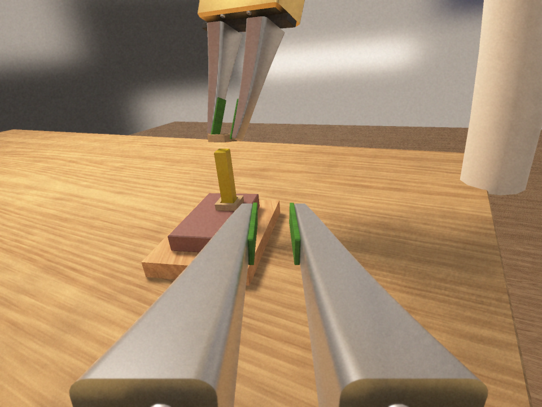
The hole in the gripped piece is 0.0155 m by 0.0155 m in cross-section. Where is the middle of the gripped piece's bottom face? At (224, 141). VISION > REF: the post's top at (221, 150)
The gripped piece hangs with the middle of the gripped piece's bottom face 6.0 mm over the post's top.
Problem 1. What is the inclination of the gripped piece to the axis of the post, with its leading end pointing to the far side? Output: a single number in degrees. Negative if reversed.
-9.9
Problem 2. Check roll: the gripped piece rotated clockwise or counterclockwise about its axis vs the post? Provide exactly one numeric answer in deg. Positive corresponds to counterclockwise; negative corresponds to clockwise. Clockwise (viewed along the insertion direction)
-25.1
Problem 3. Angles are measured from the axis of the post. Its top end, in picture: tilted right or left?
right
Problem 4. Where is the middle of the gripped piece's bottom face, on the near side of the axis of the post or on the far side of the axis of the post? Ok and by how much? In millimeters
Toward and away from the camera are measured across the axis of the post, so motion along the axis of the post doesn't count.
Can't tell exactly from this view: somewhere between 4.0 mm to the far side and 21.0 mm to the far side. I'd look again from closer, or from another side.
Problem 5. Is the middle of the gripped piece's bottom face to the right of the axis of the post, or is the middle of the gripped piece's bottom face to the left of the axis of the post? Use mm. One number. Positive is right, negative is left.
4.2
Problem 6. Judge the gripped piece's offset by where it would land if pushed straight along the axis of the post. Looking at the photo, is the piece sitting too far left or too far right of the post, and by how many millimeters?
Too far right, 4.2 mm
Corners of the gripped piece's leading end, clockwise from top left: (207, 142), (225, 140), (241, 140), (224, 142)
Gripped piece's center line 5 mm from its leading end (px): (224, 136)
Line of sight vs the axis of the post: 75.4°
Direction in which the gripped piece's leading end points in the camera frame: [0.04, 0.97, 0.25]
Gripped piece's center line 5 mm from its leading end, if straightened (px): (224, 136)
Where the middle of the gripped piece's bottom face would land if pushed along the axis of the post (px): (225, 147)
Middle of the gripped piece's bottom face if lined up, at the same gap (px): (221, 144)
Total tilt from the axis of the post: 10.6°
